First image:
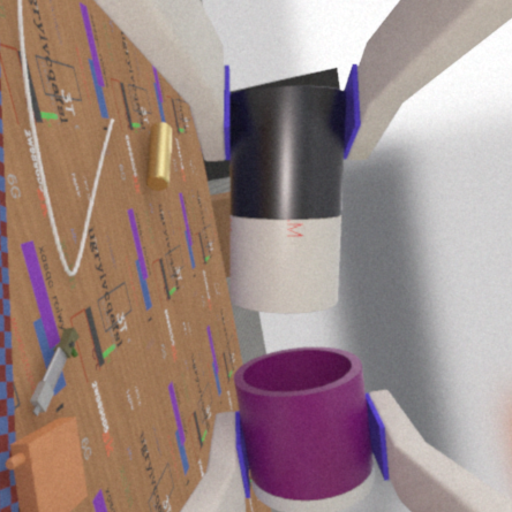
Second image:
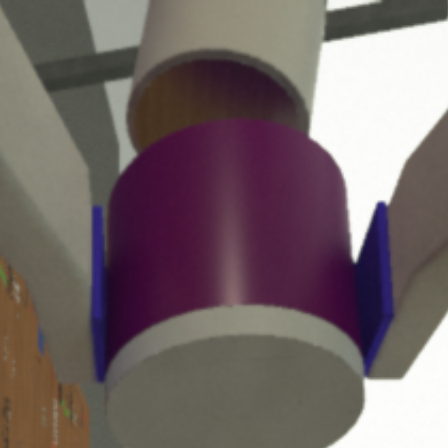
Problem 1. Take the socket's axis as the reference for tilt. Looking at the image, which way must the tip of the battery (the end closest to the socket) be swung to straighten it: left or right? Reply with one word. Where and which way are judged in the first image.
right
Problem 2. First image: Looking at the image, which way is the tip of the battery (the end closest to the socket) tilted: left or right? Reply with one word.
left
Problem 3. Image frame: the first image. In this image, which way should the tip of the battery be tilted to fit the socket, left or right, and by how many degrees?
Right, 9 degrees
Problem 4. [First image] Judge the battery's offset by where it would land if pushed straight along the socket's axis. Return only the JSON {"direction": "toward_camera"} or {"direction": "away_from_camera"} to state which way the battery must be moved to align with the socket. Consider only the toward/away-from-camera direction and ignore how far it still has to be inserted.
{"direction": "toward_camera"}
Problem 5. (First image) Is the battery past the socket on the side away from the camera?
Yes
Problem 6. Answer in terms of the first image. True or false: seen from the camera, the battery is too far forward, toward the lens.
False
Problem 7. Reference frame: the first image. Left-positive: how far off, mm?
0.9 mm
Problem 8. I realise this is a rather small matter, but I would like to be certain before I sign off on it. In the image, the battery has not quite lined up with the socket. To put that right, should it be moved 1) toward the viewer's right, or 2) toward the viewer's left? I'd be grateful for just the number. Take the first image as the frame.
1
